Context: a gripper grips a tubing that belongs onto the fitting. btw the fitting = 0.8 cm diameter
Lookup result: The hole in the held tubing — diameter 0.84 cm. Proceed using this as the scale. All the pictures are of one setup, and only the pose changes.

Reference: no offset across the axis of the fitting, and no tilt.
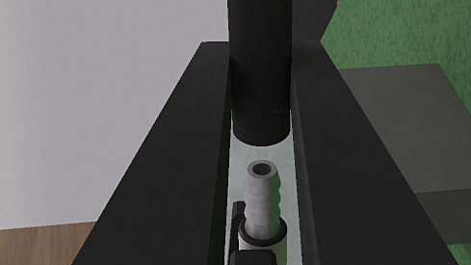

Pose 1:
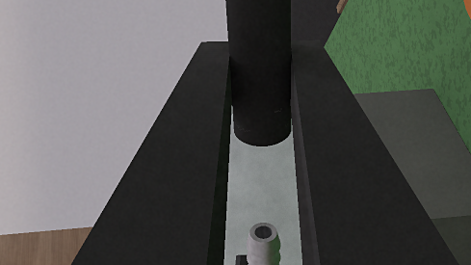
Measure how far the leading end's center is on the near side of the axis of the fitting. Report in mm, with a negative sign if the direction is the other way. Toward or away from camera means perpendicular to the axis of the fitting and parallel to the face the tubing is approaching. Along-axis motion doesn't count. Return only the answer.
1
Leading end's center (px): x=262, y=130
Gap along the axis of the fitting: 29 mm

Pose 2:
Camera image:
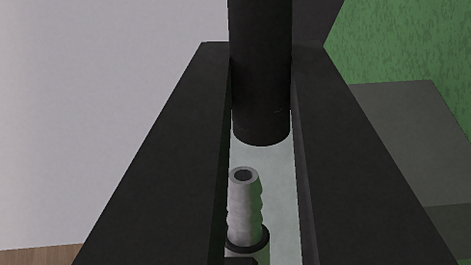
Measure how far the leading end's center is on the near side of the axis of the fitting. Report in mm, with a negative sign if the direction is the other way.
0
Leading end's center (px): x=261, y=130
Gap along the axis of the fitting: 11 mm
